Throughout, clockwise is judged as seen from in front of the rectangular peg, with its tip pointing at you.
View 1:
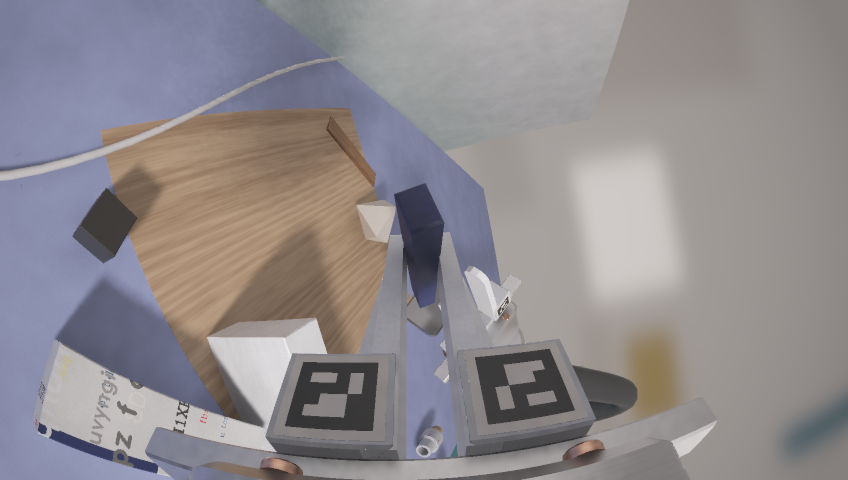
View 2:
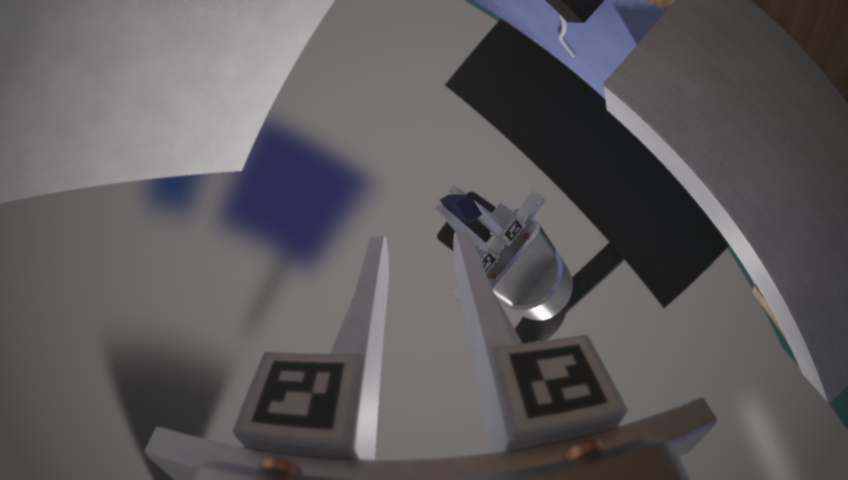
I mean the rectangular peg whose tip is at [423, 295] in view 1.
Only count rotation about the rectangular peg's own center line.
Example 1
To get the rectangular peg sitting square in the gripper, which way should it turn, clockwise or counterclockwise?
counterclockwise
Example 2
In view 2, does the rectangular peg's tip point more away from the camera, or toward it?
toward
